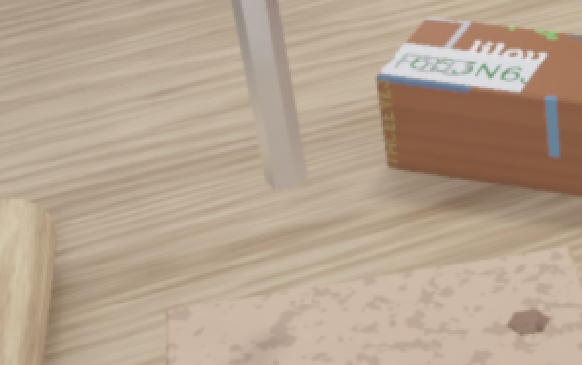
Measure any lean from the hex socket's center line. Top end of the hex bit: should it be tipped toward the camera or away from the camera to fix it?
away
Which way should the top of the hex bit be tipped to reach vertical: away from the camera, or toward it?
away
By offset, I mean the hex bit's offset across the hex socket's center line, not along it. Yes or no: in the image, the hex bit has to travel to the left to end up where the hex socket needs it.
No
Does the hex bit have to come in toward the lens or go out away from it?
in
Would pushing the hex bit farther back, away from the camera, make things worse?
Yes
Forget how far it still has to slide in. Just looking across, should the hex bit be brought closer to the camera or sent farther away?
closer
